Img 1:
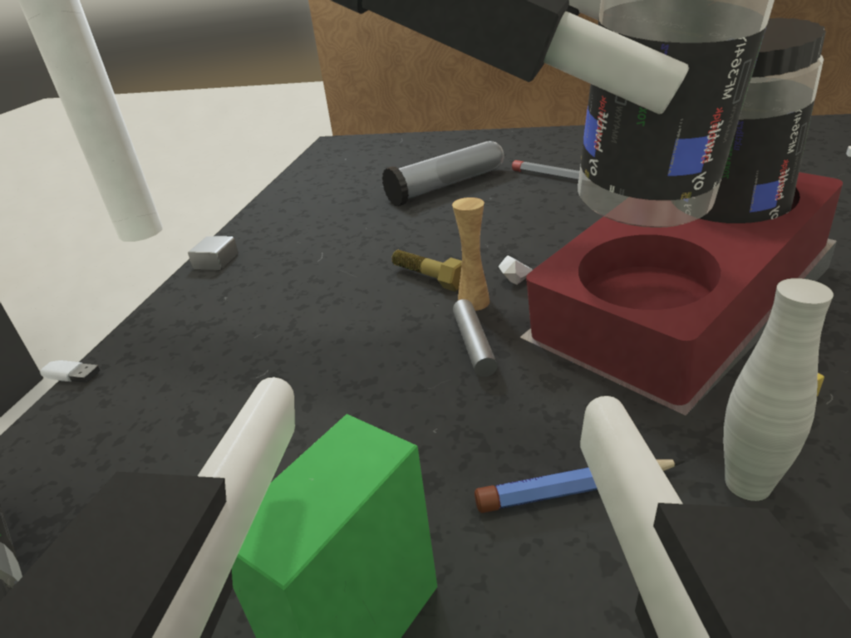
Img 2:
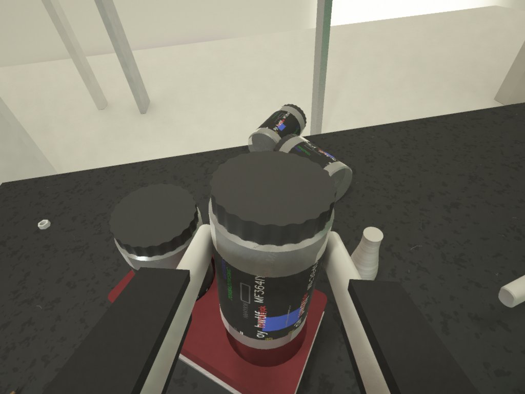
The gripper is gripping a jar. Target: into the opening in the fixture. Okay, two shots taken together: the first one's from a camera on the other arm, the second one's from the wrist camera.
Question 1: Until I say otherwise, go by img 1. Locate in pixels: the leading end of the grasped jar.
[643, 194]

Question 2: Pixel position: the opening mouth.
[646, 269]

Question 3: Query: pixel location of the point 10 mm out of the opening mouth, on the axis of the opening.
[647, 253]

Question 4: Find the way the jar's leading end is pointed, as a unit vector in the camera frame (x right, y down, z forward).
[0.05, 0.76, 0.65]

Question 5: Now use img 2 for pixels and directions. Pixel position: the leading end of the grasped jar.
[263, 304]

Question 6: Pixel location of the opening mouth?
[266, 319]

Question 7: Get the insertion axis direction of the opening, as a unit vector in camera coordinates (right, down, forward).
[-0.02, 0.69, 0.72]

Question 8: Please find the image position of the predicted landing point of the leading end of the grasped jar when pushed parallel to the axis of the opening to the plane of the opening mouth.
[262, 324]

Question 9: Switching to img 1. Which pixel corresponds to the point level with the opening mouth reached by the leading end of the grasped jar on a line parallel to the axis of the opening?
[639, 265]

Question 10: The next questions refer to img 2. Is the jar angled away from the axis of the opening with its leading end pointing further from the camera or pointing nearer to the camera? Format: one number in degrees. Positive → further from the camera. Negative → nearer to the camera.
-8

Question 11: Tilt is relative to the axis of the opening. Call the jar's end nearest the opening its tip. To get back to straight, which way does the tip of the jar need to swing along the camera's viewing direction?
Away from the camera

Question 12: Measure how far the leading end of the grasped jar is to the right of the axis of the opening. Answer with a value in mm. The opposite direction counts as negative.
-3.0

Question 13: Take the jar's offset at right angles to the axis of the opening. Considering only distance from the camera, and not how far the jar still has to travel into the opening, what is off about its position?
It is too close to the camera

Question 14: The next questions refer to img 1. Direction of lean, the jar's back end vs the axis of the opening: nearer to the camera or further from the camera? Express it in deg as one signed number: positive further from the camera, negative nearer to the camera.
-1
